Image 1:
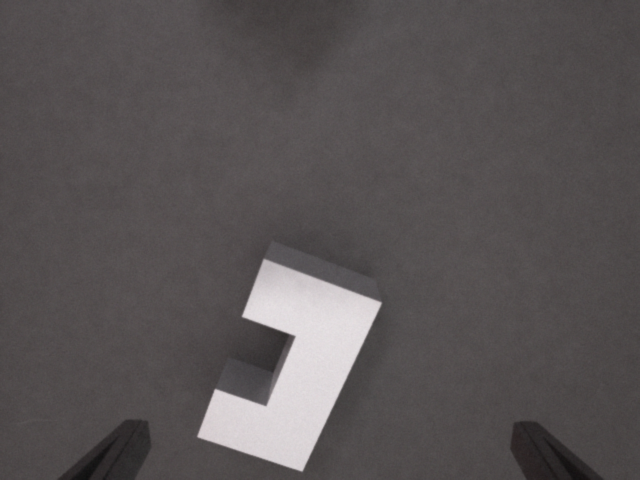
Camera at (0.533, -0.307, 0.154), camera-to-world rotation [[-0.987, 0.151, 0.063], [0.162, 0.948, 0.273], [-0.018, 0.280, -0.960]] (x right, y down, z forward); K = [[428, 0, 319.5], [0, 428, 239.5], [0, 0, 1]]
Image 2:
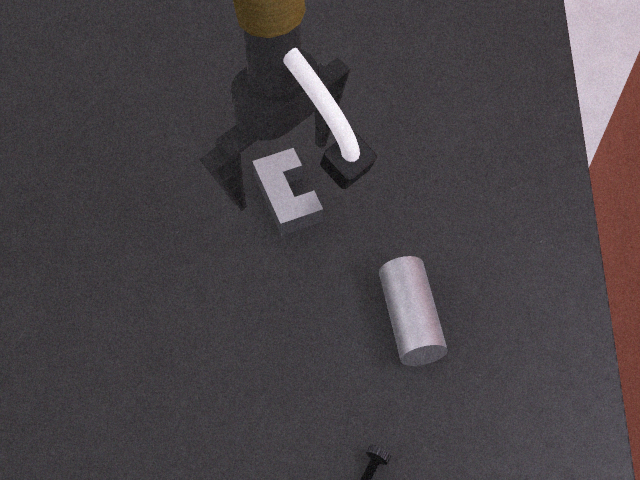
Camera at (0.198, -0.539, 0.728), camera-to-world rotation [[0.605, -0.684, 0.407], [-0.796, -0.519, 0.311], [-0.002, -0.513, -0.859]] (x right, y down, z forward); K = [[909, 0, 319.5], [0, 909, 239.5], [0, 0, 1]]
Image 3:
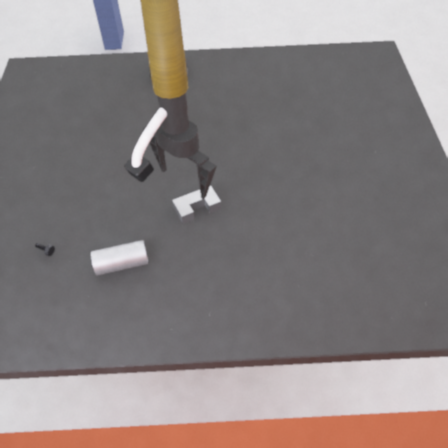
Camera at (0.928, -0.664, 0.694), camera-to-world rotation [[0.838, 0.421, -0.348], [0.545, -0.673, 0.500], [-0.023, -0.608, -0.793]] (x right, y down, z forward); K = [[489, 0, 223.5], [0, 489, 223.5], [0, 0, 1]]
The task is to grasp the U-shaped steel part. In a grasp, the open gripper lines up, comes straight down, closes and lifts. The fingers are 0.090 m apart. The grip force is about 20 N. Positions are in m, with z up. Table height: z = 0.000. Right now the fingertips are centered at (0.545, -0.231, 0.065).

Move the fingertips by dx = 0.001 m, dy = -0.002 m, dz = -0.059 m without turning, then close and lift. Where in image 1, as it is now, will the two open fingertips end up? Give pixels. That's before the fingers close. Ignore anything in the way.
(207, 320) and (444, 320)

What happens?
It's held firmly, and lifts cleanly.

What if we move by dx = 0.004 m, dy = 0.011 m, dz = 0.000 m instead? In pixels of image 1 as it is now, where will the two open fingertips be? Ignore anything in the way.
(148, 471) and (498, 473)

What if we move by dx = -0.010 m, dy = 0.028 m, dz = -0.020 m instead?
(231, 458) and (521, 460)

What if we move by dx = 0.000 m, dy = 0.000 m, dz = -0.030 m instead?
(188, 365) and (471, 366)

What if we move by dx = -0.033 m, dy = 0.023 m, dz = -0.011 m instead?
(298, 455) and (616, 457)
